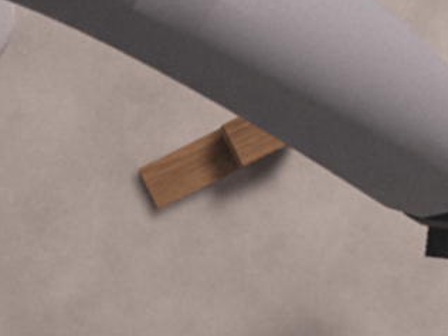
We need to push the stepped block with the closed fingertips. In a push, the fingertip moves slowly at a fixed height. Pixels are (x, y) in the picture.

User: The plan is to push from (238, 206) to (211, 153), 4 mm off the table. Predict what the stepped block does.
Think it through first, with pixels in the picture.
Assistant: In the picture, it goes mostly up.
The center of mass is at (241, 142).
The push's line passes left of the center of mass.
Pushing up, left of the center of mass, turns it clockwise.
Answer: It slides, and turns clockwise by about 30° (seen from above).
